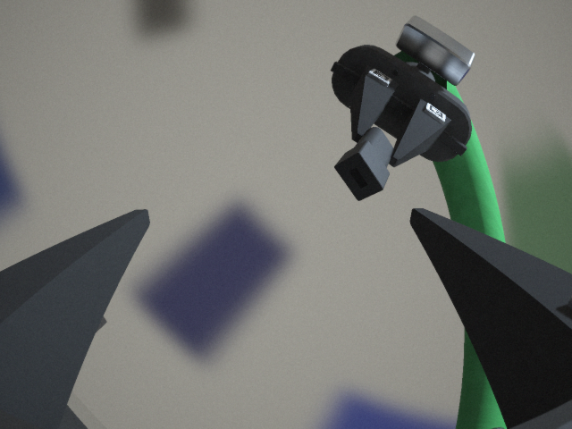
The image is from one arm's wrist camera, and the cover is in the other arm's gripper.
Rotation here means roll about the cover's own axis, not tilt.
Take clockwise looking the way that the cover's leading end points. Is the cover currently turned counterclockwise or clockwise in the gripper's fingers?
counterclockwise
